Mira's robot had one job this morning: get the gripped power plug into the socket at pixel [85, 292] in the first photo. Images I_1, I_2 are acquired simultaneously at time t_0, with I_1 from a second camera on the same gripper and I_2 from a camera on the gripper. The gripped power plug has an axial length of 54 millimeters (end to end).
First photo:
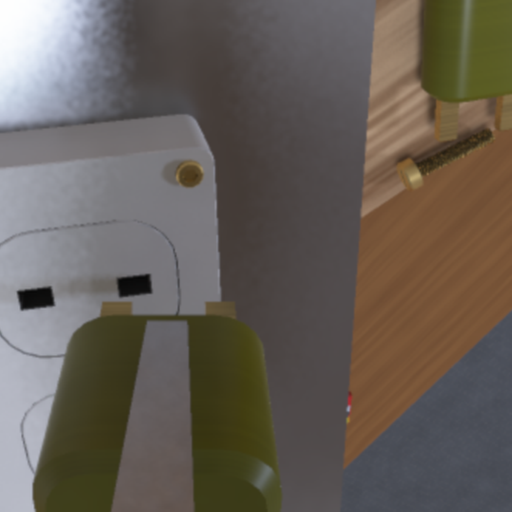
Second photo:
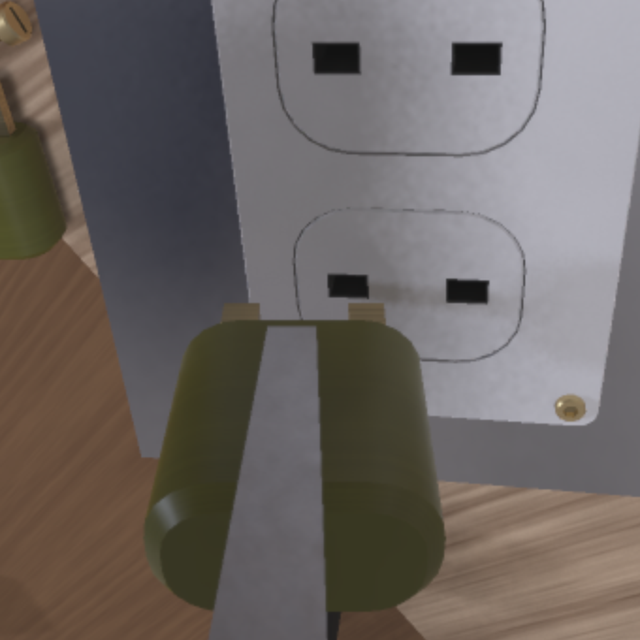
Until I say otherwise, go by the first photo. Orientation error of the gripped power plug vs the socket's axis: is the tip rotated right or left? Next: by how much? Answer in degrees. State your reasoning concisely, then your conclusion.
Tip at [168, 307]
10 mm back along its center line: [167, 336]
If it were straight, that would be at [174, 334]
The difference has a component of 7.6 px left
At about 4.91 px/mm, that's 7.6 / 4.91 = 1.5 mm
Its tail end leans asin(1.5 / 10) = 9° that way, so its tip points right
Answer: Right, 9°

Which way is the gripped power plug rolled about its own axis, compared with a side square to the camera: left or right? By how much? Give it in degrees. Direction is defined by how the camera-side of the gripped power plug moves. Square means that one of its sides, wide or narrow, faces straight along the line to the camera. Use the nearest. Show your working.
Across its tip, its midline runs from [103, 307] to [234, 307]
Square to the camera, that would run from [103, 304] to [234, 311]
So it's rolled about 4° left
Answer: Left, 4°

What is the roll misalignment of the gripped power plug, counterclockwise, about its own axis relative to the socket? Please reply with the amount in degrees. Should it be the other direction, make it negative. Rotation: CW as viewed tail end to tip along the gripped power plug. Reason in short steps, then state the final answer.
Across its tip, its midline runs from [103, 307] to [234, 307]
Matched to the socket, that would run from [103, 310] to [234, 304]
So it's rolled about 3° clockwise
Answer: -3
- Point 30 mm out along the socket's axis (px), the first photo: [88, 378]
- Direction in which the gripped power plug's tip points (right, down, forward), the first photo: [0.00, -0.51, 0.86]
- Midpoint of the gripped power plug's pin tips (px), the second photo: [304, 311]
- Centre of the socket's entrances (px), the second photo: [406, 288]
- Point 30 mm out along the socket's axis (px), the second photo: [392, 399]
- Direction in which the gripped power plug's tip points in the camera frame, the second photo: [0.00, -0.51, 0.86]
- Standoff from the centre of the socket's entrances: 9.3 mm
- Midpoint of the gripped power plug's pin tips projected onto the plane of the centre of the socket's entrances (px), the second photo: [313, 281]
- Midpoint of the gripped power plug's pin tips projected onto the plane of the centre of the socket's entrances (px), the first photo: [163, 284]

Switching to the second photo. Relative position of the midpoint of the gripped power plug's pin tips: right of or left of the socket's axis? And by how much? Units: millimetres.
Left, 17.4 mm
